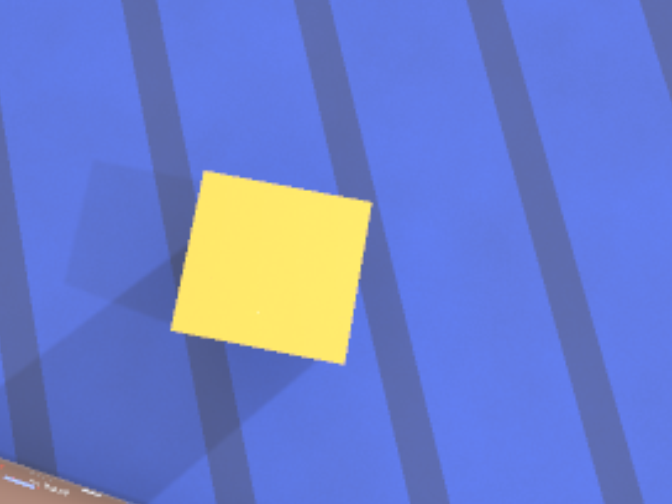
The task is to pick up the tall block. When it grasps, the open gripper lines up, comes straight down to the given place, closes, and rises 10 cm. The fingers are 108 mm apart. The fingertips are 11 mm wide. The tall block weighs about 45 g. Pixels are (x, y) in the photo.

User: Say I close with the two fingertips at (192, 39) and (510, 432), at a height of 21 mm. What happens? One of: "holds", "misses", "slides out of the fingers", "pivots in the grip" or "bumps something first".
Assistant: slides out of the fingers
